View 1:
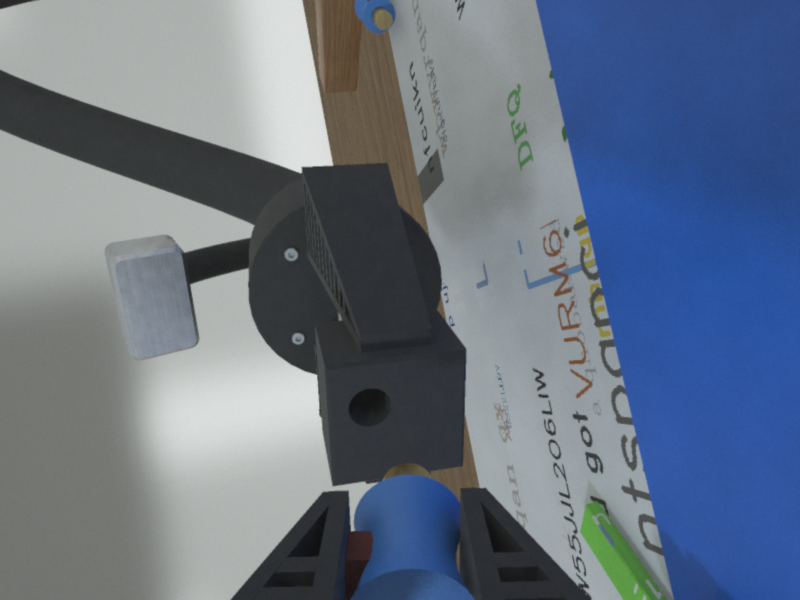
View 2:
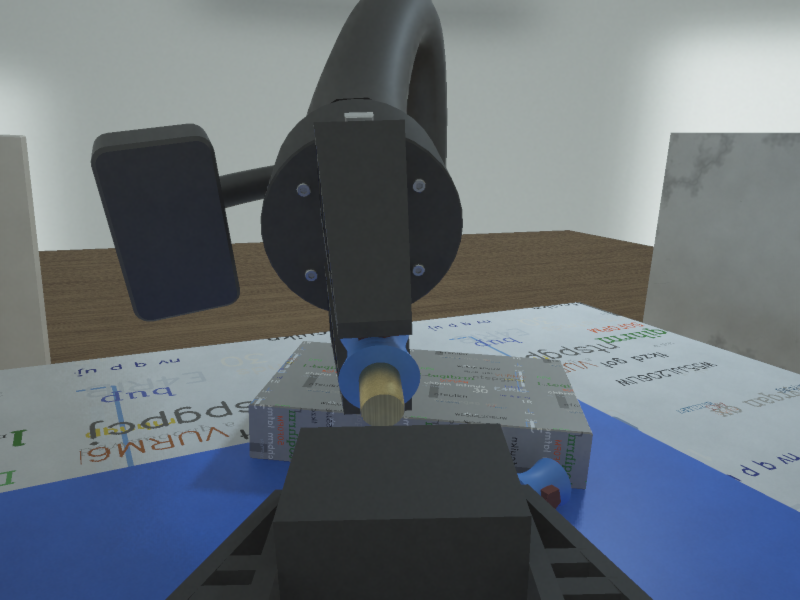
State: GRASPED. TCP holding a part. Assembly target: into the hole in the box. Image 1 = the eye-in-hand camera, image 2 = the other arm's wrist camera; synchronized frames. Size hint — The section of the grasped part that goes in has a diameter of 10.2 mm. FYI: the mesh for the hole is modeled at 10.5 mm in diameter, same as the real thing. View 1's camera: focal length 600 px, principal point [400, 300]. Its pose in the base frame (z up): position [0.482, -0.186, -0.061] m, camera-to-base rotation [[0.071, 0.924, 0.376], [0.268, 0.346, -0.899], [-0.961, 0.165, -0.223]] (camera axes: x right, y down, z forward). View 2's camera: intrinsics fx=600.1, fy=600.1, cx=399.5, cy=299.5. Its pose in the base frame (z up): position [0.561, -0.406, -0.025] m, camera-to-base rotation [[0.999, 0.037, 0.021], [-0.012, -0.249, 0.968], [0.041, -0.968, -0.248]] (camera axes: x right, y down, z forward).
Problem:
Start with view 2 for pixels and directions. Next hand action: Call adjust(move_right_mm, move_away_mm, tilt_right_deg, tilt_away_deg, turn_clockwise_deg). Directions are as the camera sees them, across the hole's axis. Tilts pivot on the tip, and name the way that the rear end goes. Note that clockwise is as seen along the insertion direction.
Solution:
adjust(-1.1, -2.4, 5, 12, 0)
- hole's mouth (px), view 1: [370, 407]
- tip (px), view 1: [407, 484]
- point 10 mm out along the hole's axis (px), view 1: [377, 430]
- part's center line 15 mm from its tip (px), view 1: [409, 534]
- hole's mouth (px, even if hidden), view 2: [374, 474]
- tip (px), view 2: [382, 411]
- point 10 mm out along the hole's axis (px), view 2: [375, 444]
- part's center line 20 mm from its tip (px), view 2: [377, 360]
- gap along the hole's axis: 28.5 mm
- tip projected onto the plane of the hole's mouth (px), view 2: [380, 486]
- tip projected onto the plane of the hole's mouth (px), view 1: [380, 409]
